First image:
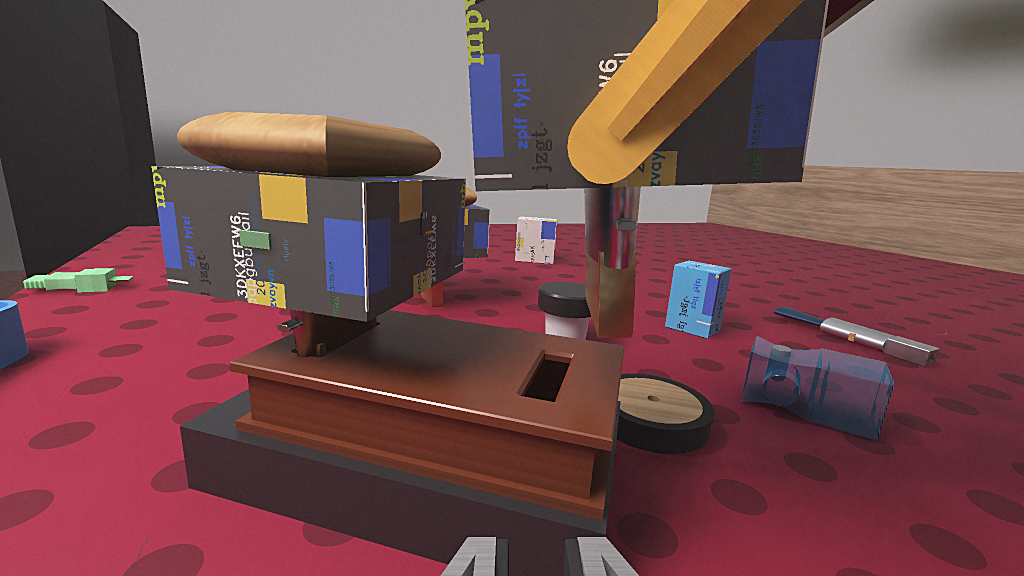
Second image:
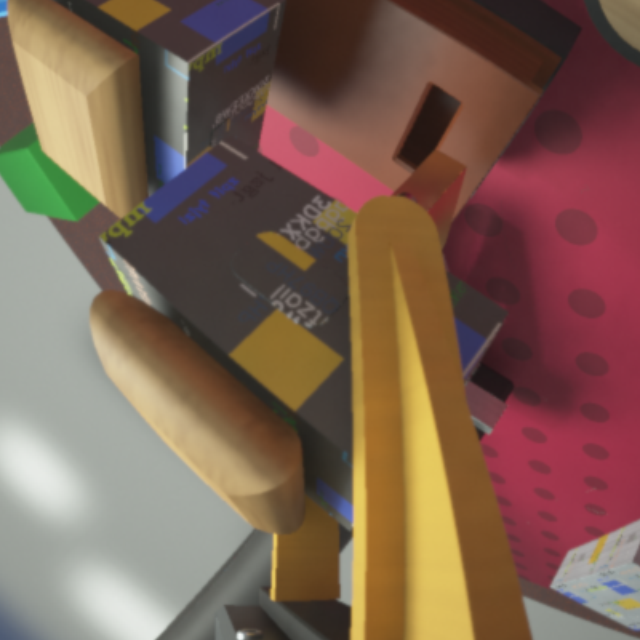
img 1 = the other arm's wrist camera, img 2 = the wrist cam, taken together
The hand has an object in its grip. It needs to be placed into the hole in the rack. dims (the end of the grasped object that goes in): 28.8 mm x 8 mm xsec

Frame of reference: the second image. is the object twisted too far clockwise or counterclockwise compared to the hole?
counterclockwise
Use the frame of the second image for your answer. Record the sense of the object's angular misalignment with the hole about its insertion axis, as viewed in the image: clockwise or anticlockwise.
anticlockwise
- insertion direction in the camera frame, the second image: [0.63, -0.62, 0.47]
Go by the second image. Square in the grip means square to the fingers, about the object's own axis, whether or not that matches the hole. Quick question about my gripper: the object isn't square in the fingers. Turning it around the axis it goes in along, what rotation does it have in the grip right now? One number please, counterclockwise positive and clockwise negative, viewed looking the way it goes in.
13°
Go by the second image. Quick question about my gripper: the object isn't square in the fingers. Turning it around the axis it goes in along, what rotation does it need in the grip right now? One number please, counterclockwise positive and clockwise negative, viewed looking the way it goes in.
-13°
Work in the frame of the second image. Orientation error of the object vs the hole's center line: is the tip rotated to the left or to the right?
right
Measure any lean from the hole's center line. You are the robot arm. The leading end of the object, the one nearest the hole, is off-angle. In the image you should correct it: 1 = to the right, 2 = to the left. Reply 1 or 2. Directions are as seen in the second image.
2
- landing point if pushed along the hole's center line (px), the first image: (599, 377)
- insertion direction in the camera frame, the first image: [-0.06, 0.96, 0.26]
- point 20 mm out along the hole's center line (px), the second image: (387, 178)
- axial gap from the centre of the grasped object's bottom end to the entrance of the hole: 17 mm
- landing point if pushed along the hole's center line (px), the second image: (471, 158)
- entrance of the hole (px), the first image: (549, 372)
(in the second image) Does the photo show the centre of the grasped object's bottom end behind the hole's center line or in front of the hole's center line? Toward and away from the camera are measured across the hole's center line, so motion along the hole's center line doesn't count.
in front
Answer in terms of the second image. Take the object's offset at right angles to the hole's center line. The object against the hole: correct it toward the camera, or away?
away
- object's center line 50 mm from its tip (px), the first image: (612, 111)
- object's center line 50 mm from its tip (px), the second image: (300, 352)
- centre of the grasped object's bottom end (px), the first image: (606, 316)
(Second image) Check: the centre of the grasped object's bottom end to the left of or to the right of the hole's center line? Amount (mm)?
right, 13 mm
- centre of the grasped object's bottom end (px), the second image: (442, 199)
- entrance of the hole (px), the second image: (425, 133)
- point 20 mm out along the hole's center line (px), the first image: (555, 302)
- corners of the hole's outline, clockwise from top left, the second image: (430, 84), (460, 104), (419, 176), (394, 159)
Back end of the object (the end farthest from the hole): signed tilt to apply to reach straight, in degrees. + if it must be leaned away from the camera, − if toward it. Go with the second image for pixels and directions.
-4°
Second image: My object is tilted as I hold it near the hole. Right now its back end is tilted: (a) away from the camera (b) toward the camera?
a
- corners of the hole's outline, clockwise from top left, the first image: (544, 350), (572, 355), (554, 400), (520, 393)
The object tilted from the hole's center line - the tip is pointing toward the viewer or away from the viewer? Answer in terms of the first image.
away
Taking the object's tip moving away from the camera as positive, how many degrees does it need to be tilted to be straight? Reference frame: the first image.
-3°
